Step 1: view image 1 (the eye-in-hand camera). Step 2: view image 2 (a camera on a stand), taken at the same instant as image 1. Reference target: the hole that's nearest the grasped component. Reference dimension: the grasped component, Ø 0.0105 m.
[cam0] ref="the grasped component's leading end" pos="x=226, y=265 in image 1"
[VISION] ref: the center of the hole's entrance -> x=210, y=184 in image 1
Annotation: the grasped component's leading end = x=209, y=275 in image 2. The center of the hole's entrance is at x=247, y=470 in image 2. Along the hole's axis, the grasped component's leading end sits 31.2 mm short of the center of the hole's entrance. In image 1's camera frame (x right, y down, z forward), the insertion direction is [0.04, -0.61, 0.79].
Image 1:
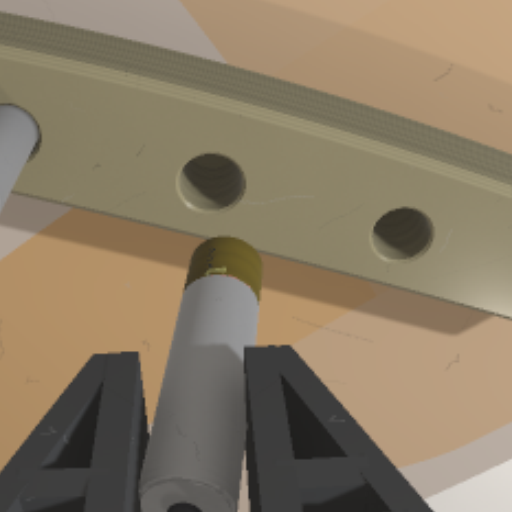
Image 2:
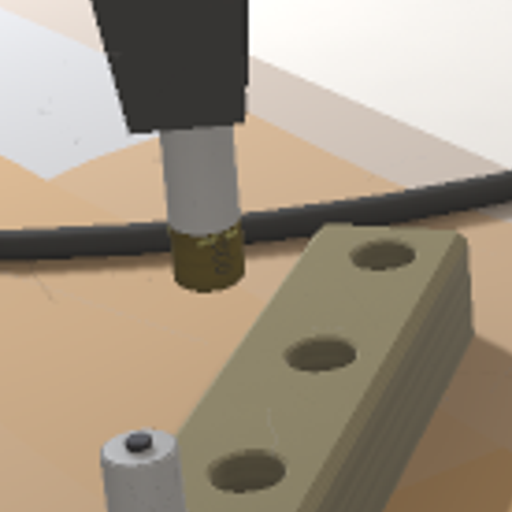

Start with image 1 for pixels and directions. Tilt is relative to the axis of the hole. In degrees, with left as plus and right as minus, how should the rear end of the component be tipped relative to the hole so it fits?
-5°
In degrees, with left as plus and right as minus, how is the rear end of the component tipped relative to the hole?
+5°
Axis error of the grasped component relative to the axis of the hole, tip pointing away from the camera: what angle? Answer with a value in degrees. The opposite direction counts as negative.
-1
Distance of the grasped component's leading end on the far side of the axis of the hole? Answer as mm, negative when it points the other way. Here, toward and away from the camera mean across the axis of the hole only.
-3
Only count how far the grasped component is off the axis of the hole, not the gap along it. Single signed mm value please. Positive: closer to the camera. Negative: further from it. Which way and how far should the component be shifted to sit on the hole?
-3
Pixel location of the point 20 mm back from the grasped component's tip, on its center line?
x=211, y=356
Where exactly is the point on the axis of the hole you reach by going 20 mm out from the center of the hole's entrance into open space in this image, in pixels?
x=208, y=241
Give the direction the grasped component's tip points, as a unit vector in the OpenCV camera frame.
[0.13, -0.63, 0.77]
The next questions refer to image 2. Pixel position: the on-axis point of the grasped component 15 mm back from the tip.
x=201, y=185
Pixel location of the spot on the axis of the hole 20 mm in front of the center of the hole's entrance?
x=235, y=351
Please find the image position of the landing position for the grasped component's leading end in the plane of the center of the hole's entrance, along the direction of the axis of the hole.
x=230, y=462
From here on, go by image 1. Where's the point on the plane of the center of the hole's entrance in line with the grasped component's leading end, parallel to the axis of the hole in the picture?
x=227, y=170
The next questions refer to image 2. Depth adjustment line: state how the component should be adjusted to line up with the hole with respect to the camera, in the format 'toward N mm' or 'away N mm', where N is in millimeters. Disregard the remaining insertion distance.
toward 3 mm
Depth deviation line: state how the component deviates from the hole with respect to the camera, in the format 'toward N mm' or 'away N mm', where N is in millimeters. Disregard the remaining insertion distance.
away 3 mm
